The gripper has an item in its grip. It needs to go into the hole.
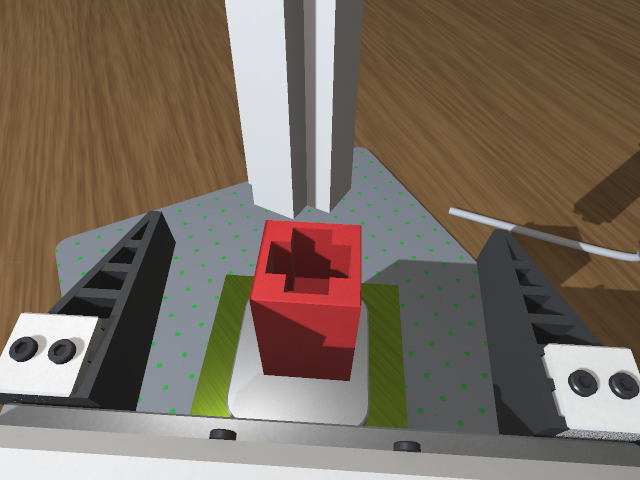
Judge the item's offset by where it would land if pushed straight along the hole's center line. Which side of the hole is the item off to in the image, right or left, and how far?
Left, 2.5 mm
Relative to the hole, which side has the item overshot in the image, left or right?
Left
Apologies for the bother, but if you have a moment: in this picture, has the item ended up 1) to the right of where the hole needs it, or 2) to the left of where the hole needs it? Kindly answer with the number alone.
2
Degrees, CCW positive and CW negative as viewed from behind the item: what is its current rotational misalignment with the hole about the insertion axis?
-26°
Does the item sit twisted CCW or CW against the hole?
It sits twisted 26° CW.
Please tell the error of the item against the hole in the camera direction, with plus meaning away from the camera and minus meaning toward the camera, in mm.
+2.1 mm
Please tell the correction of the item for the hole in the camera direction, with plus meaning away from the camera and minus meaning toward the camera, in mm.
-2.1 mm
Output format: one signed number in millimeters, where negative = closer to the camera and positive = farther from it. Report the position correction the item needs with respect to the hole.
-2.1
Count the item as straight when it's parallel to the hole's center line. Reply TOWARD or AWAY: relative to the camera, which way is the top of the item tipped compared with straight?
AWAY
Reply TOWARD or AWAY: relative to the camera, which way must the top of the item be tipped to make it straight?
TOWARD
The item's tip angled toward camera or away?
toward
